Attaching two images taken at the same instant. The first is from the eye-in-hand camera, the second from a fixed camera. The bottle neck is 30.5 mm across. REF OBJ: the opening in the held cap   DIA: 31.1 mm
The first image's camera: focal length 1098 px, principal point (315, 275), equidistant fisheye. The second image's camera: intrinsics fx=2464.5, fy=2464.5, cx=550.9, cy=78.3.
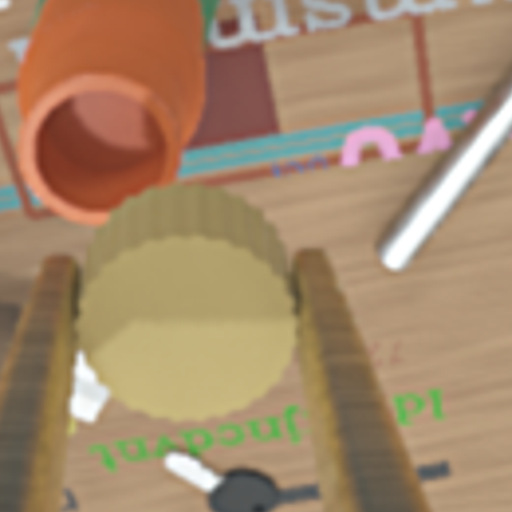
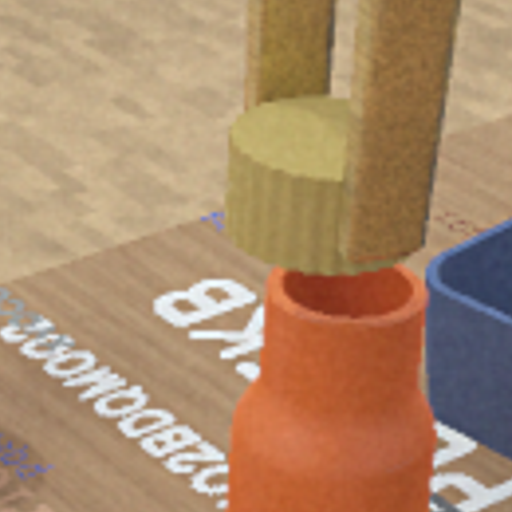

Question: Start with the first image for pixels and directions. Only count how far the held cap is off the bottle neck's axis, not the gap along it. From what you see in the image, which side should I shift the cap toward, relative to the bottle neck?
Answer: The left

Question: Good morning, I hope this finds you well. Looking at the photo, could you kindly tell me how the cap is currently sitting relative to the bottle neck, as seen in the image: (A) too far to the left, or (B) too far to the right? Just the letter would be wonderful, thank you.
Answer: B

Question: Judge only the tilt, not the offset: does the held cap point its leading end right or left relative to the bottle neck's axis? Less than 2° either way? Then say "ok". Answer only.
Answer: ok
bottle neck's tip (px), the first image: (99, 153)
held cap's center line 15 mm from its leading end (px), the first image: (186, 322)
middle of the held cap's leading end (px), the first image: (186, 274)
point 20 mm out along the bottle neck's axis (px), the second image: (355, 190)

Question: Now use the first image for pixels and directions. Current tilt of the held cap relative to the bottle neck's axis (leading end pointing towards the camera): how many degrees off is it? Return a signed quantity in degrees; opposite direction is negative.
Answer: 0
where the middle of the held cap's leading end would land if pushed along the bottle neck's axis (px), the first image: (185, 216)
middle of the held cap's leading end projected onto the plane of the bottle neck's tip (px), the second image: (314, 335)
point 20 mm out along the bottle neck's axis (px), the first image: (91, 202)
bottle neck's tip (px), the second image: (347, 286)
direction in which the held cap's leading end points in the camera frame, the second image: [-0.11, 0.92, 0.38]
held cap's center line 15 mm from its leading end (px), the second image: (330, 152)

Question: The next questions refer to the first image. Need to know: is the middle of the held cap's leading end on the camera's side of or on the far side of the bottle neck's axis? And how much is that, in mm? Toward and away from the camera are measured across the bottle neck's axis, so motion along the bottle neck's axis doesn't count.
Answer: far side, 11.9 mm

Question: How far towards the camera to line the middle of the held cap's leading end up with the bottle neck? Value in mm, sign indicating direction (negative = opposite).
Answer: 11.9
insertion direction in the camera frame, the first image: [-0.11, -0.51, 0.85]
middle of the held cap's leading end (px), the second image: (323, 228)

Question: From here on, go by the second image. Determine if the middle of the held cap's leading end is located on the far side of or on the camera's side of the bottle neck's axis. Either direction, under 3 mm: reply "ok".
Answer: camera's side
